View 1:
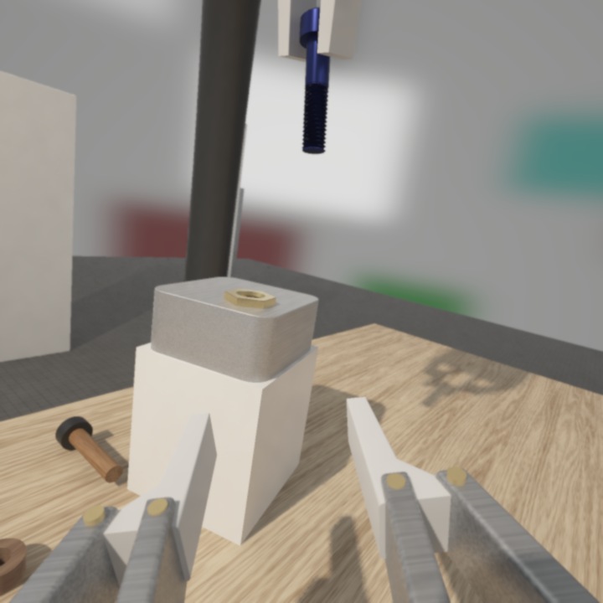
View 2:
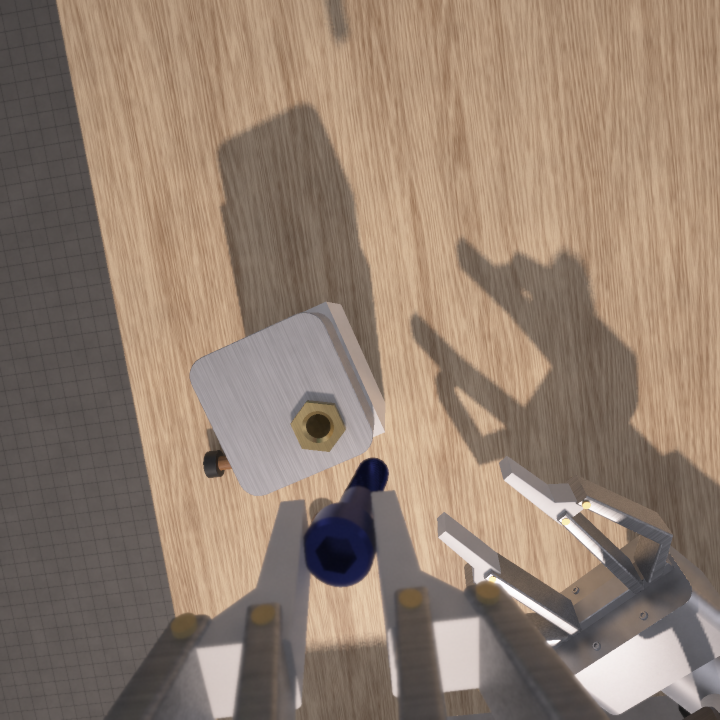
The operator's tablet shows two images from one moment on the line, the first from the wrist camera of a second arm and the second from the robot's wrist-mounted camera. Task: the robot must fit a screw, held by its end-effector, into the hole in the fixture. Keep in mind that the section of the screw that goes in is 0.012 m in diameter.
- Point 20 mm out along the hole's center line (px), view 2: [312, 436]
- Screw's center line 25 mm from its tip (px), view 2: [361, 499]
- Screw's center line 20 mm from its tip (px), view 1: [315, 108]
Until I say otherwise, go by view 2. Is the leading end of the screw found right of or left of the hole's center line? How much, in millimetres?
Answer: 31.9 mm right
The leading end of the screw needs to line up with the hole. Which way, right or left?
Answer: Left
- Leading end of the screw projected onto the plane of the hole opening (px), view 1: [289, 308]
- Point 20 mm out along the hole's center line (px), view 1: [255, 260]
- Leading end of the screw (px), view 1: [313, 151]
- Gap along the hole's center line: 79.4 mm
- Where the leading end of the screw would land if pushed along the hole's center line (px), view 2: [377, 423]
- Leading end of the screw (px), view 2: [373, 472]
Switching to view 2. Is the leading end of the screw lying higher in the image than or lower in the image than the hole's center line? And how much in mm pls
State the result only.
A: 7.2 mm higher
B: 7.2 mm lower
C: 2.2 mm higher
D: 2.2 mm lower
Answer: C
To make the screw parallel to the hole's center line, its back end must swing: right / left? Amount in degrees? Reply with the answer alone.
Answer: 7° right
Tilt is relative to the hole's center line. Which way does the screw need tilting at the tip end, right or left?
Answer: Left
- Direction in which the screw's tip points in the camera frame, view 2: [0.17, -0.12, 0.98]
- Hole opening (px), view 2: [317, 427]
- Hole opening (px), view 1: [250, 294]
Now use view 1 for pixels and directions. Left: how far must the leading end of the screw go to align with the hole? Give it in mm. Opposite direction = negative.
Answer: 22.5
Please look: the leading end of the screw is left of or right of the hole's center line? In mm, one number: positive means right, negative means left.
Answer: 22.5
